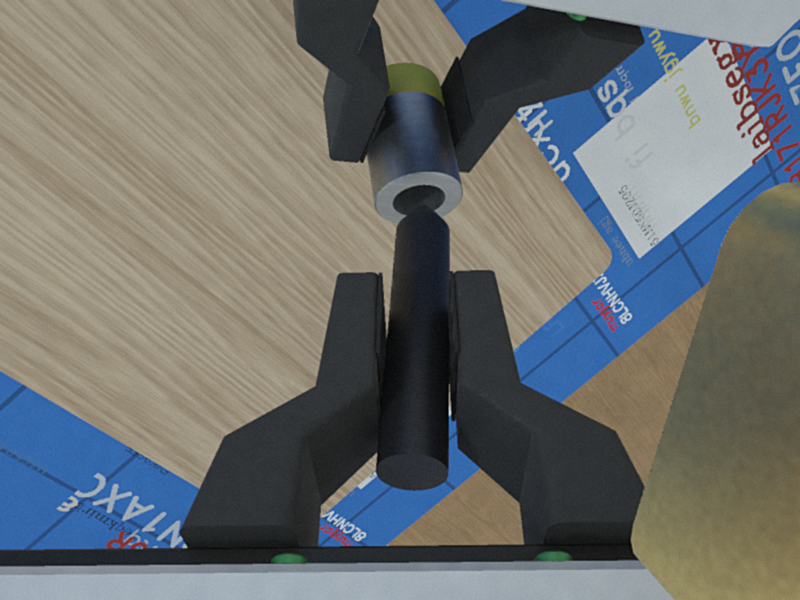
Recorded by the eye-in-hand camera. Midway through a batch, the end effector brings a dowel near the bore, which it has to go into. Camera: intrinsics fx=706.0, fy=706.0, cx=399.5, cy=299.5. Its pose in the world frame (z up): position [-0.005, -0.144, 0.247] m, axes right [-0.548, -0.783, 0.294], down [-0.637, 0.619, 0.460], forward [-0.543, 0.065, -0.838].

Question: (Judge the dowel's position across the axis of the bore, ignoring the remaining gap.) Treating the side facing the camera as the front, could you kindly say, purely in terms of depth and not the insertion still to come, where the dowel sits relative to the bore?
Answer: In front of it
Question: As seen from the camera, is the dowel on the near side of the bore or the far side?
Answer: near
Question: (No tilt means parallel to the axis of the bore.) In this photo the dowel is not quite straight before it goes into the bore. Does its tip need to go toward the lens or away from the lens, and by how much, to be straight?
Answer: Toward the lens, 18°
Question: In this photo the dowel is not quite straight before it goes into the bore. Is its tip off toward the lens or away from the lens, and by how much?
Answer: Away from the lens, 18°
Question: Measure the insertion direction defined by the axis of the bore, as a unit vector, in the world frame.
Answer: [0.40, -0.41, -0.82]
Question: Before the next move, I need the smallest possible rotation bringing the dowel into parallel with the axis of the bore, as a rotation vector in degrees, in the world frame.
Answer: [0, -18, 9]
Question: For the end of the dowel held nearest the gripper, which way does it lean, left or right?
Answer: left
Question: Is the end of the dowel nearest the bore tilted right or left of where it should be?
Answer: right
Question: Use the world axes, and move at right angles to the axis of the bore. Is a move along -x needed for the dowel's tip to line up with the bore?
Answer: Yes
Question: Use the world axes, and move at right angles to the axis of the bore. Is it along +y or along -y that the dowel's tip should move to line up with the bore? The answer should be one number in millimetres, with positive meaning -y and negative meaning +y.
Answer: -2
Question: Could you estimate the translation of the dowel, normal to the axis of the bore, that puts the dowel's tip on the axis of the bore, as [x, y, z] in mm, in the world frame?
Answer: [-3.4, 1.6, -2.5]
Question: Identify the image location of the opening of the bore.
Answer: (419, 200)
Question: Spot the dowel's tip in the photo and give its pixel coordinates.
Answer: (423, 212)
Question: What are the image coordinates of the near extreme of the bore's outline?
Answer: (416, 185)
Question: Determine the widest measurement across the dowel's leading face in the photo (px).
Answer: 18
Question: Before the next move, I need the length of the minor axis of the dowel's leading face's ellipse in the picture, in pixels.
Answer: 14
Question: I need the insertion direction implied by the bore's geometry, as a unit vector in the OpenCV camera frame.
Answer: [-0.14, -0.89, 0.44]
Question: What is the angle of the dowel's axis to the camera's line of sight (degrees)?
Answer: 40
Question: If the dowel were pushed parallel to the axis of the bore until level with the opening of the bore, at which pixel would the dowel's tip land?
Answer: (419, 189)
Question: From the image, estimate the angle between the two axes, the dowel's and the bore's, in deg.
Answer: 20
